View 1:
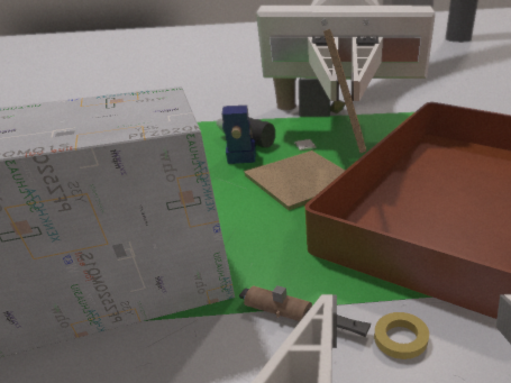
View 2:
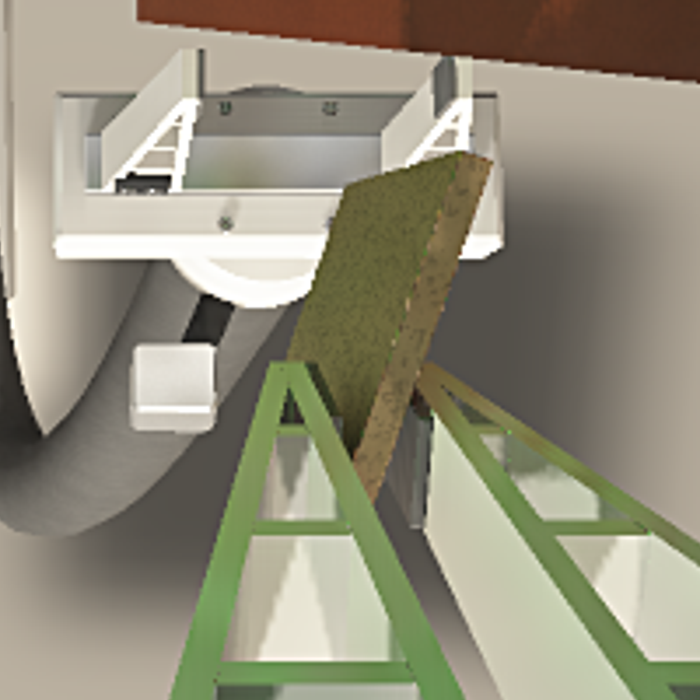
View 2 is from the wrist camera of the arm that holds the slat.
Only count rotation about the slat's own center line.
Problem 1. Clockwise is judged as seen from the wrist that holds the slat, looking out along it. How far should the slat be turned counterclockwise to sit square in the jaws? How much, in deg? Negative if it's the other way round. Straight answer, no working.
19
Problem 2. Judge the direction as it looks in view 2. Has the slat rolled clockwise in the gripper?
Yes
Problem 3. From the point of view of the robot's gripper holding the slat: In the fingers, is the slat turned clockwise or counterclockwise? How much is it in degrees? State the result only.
19° clockwise
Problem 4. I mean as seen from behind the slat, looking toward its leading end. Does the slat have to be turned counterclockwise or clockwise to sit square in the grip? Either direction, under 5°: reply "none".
Counterclockwise
